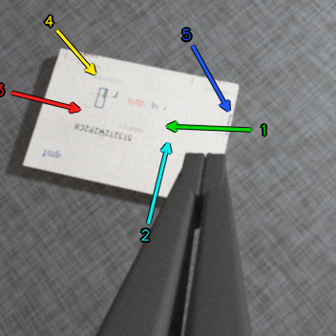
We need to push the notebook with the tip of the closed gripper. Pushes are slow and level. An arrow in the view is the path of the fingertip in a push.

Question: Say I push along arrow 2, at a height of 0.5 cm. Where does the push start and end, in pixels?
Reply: From [148, 222] to [167, 144]

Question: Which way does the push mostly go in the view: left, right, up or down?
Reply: up

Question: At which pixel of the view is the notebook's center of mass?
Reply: [135, 124]

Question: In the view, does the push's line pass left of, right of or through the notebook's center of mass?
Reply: Right of it

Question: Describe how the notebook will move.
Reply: It slides, and turns counterclockwise by about 20° (seen from above).
